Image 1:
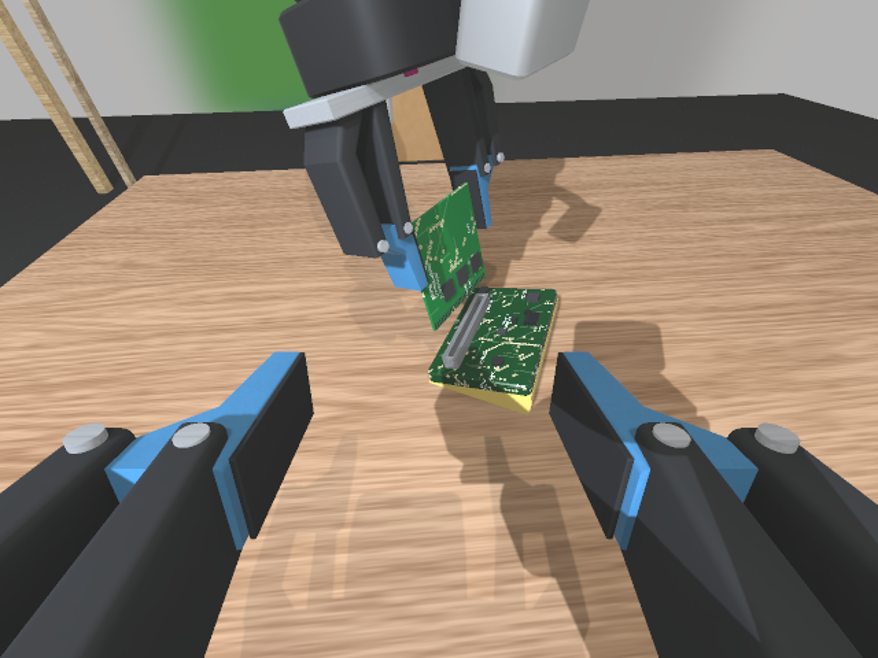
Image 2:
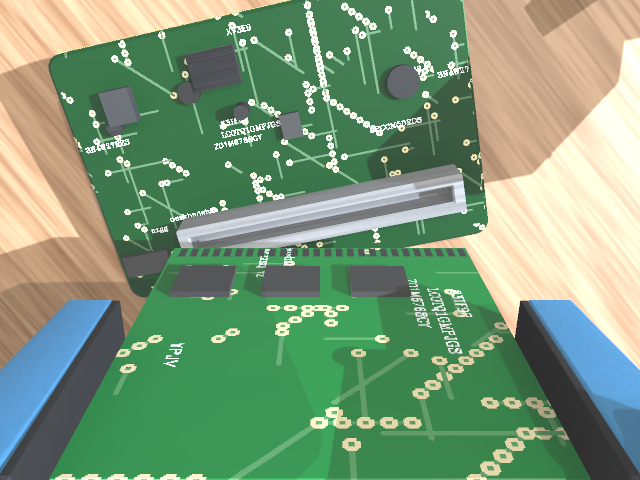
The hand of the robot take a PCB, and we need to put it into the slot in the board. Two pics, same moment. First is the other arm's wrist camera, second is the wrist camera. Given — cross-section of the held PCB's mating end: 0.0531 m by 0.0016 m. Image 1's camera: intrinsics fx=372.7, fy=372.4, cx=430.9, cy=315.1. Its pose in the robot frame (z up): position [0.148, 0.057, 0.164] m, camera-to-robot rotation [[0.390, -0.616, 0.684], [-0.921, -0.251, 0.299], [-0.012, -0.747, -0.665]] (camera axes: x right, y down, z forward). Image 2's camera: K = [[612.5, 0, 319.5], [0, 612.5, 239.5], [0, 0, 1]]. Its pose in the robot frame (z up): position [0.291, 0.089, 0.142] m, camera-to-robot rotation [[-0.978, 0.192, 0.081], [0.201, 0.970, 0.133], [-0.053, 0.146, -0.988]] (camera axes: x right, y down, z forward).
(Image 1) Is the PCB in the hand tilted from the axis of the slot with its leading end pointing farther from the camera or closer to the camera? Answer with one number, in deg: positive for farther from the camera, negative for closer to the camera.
0

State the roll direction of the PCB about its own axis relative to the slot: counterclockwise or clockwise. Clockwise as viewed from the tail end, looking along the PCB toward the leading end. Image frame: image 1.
Clockwise

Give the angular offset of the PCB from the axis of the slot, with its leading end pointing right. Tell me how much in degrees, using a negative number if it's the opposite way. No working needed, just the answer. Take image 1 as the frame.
0

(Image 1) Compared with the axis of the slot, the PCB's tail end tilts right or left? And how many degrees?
0 deg

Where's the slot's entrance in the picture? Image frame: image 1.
(467, 322)

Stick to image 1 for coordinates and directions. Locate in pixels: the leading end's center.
(461, 301)

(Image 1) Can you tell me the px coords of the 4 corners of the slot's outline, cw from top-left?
(478, 295), (483, 295), (453, 356), (447, 355)

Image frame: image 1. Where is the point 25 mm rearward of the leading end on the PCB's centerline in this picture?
(451, 262)

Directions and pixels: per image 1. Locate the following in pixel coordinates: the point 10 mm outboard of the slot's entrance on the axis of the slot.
(463, 309)

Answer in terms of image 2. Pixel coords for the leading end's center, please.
(319, 251)

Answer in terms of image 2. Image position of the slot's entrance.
(320, 220)

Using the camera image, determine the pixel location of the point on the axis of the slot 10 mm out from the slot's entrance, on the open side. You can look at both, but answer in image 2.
(320, 239)

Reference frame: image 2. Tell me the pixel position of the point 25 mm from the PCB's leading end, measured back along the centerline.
(319, 321)

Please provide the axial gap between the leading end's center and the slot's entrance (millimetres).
15.0

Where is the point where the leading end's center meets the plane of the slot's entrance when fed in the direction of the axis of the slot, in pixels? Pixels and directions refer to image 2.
(319, 221)

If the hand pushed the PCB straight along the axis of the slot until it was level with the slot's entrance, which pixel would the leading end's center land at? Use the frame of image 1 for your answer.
(466, 322)

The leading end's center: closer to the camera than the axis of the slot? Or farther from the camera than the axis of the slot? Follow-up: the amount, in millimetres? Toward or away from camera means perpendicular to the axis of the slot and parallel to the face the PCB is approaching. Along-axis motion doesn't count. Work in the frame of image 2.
0.2 mm farther
